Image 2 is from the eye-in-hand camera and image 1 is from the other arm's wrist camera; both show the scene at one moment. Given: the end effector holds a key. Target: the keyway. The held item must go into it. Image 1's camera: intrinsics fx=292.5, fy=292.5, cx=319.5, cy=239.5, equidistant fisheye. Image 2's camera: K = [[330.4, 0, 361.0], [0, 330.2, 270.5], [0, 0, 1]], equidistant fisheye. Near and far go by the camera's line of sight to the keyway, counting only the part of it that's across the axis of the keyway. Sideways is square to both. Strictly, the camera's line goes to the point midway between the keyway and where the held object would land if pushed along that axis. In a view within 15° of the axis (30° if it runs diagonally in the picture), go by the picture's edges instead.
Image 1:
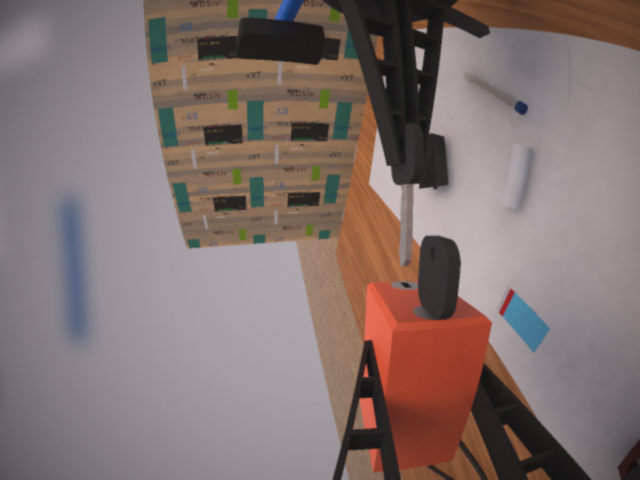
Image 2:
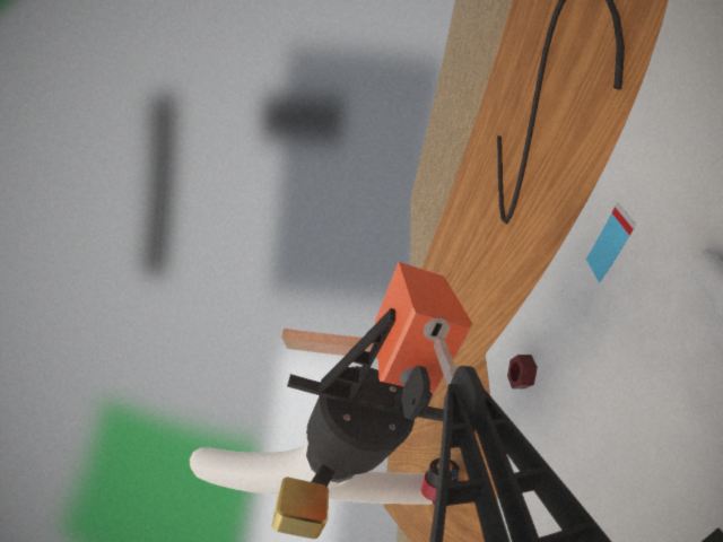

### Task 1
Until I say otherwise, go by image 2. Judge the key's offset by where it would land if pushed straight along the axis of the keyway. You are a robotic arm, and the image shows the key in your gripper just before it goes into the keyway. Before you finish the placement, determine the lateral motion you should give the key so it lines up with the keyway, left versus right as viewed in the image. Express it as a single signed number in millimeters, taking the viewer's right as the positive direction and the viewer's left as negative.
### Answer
+1.0 mm
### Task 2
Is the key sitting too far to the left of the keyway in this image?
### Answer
Yes
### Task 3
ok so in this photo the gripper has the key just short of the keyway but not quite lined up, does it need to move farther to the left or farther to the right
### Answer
farther to the right
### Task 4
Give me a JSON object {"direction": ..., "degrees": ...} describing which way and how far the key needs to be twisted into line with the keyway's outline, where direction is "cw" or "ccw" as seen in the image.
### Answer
{"direction": "cw", "degrees": 7.6}
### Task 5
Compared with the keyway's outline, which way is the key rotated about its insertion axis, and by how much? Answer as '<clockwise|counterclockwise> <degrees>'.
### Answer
counterclockwise 7.6
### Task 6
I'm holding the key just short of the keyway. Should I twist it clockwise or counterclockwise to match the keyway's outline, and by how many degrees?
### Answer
Clockwise, 7.6 degrees.
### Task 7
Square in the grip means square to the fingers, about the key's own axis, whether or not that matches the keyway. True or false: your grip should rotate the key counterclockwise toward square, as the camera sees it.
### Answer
True
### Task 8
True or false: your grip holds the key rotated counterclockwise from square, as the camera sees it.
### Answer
False
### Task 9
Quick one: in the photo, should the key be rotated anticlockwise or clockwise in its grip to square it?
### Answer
It should be rotated anticlockwise in its grip.
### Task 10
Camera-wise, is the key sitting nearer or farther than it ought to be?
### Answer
nearer
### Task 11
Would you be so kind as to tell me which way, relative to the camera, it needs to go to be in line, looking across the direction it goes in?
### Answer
Away from the camera
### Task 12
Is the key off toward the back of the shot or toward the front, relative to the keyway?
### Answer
Toward the front
